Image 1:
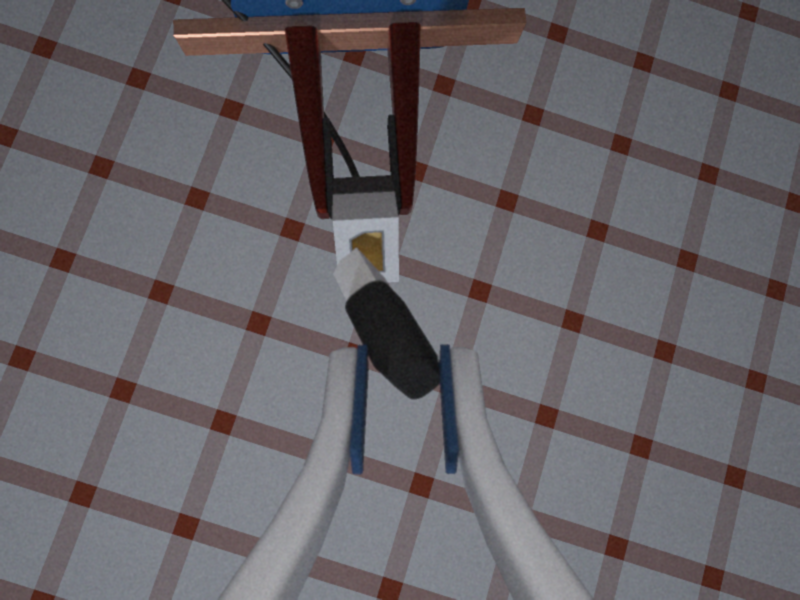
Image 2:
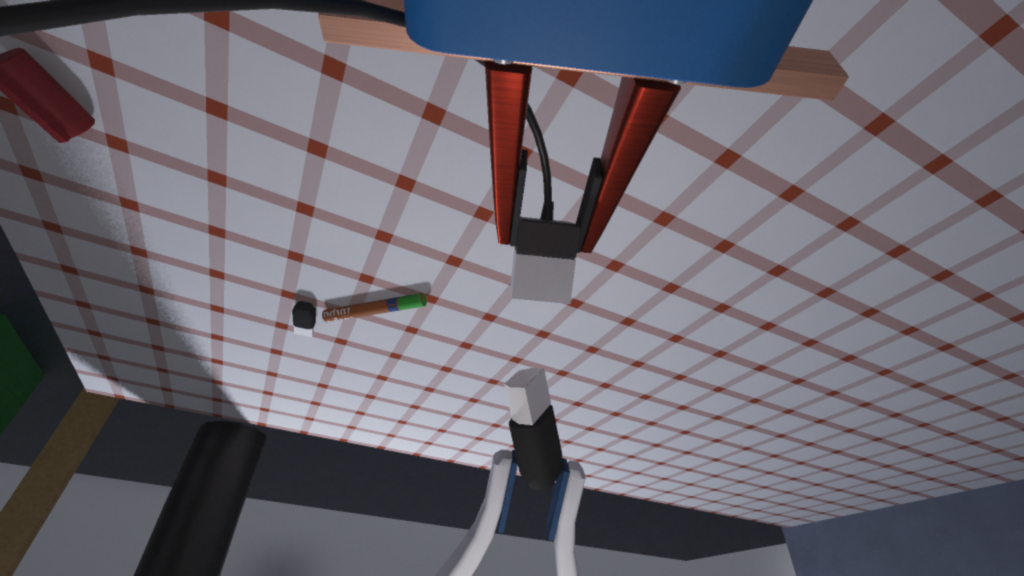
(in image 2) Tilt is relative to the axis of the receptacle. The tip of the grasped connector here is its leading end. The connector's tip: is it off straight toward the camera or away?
Toward, by 2.6°.
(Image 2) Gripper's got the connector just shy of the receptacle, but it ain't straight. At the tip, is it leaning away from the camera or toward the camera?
Toward
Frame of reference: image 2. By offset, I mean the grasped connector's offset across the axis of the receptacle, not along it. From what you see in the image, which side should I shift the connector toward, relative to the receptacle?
The right
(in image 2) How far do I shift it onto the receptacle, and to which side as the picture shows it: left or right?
1.9 mm to the right
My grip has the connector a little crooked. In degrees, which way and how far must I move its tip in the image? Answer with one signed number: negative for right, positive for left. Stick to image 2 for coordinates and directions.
-17.4°
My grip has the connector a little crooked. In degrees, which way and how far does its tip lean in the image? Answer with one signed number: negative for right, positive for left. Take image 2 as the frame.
17.4°
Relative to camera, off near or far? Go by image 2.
Near
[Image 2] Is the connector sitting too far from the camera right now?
No
